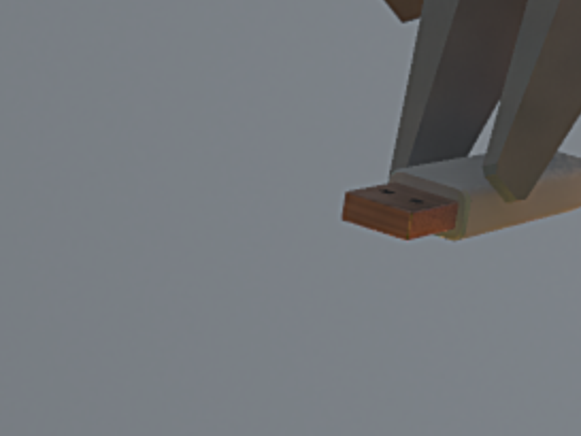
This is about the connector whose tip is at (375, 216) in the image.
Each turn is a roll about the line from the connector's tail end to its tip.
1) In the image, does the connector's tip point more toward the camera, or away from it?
Toward
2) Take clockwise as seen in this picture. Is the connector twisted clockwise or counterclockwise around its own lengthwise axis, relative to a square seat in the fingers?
Clockwise
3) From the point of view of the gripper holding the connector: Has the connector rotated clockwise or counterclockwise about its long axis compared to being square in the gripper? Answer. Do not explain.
Counterclockwise
